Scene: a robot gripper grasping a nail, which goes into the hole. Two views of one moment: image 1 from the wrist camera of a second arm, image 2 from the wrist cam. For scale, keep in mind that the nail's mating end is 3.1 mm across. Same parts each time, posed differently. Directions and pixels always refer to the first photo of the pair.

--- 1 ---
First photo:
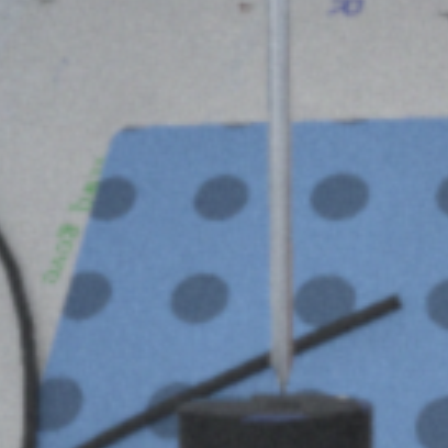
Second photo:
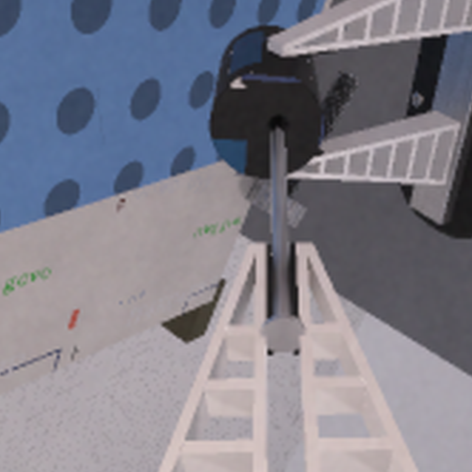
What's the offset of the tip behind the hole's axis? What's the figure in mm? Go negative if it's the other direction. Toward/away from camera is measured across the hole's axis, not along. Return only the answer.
0.0

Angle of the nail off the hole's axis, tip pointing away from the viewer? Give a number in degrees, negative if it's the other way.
0

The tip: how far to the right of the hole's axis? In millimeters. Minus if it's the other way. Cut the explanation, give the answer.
0.0

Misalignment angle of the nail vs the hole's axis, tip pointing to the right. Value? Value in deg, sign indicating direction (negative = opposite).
0

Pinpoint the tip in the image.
(283, 395)

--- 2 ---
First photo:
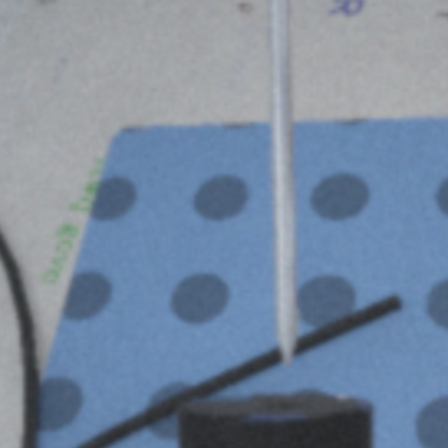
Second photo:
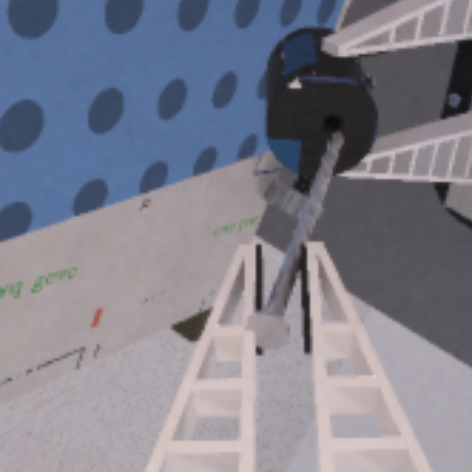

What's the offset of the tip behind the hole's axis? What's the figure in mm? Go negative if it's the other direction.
-1.1

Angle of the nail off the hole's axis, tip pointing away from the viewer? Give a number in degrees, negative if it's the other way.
-13

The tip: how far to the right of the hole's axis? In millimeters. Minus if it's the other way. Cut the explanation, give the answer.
0.7

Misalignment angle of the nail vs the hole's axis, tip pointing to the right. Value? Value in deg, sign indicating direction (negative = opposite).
1

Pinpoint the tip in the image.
(287, 366)
